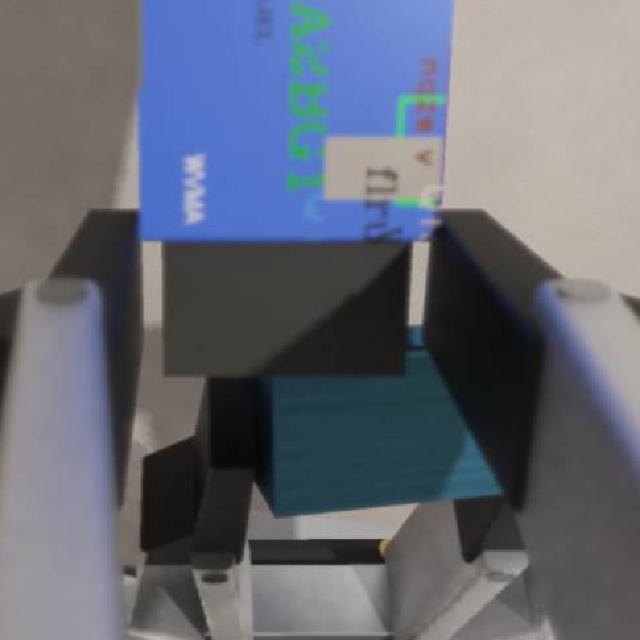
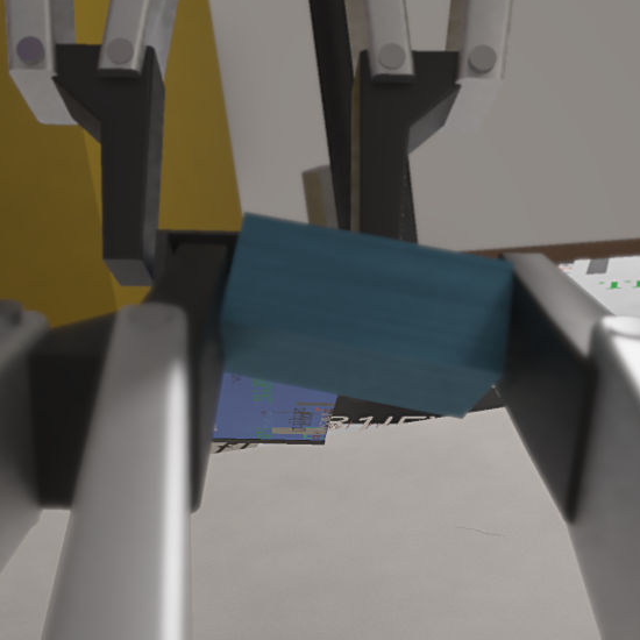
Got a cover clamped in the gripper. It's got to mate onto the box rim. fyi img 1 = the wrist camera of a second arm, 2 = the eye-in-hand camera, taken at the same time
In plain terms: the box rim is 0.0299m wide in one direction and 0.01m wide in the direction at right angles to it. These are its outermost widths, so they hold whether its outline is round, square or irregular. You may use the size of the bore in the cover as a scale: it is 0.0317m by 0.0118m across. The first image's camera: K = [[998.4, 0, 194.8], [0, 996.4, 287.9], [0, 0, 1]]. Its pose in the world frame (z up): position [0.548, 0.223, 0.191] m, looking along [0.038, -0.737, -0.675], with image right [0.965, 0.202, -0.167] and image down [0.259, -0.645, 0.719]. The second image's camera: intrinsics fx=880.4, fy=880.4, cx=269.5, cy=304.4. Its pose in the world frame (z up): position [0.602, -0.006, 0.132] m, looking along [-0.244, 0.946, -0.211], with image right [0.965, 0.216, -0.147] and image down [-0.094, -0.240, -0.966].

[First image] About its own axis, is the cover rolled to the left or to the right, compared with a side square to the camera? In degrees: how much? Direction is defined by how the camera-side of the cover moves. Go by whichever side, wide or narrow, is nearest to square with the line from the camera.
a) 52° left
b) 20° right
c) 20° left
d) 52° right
b
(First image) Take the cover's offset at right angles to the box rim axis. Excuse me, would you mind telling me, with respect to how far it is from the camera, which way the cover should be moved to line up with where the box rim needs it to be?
Nearer the camera
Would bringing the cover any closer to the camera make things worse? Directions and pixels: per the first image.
No
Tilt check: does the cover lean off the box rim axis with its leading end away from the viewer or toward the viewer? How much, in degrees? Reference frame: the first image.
away, 1°
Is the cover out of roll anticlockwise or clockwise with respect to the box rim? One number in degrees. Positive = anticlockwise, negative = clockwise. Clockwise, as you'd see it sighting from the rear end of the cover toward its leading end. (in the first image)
-10
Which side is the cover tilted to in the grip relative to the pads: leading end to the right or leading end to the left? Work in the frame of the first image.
left
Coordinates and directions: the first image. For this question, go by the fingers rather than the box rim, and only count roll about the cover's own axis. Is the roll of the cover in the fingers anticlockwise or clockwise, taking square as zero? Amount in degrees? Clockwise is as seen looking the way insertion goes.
clockwise, 9°
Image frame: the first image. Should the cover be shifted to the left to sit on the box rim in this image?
Yes
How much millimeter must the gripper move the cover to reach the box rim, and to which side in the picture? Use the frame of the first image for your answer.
13.1 mm to the left
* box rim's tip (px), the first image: (280, 363)
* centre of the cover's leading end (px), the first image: (380, 341)
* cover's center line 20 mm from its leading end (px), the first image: (379, 473)
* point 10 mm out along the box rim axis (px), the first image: (279, 436)
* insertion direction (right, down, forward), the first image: [0.00, -0.97, -0.24]
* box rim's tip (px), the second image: (249, 260)
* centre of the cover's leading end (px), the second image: (349, 347)
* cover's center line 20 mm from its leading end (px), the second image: (368, 295)
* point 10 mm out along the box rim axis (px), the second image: (248, 233)
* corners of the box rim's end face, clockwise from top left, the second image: (156, 229), (345, 233), (345, 292), (151, 287)
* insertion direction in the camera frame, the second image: [0.00, 0.35, 0.94]
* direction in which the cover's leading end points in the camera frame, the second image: [-0.03, 0.37, 0.93]
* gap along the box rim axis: 1.4 mm
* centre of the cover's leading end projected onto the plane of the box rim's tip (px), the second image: (348, 350)
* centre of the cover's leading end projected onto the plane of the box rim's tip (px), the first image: (380, 331)
